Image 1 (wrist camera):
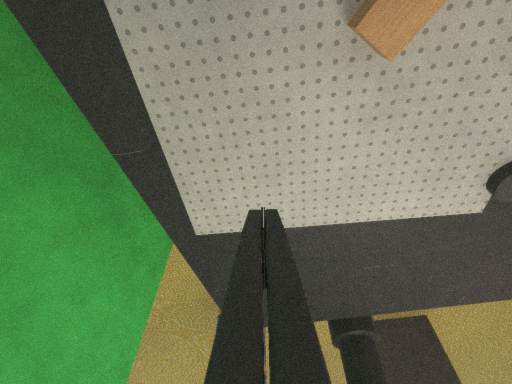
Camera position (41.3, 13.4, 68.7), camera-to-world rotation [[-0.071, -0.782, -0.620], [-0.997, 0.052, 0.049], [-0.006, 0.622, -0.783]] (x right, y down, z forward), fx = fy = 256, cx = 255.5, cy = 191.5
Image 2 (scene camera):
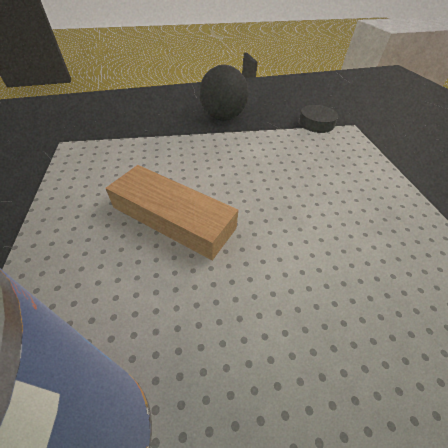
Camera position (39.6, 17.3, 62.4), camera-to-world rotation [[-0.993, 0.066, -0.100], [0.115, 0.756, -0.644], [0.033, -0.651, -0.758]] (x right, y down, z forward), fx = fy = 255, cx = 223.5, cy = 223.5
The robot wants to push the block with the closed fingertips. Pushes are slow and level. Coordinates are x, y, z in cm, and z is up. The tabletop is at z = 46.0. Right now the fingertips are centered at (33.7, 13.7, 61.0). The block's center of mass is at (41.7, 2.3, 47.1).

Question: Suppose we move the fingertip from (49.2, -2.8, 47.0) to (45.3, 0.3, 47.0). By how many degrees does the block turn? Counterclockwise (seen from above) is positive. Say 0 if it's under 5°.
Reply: 0
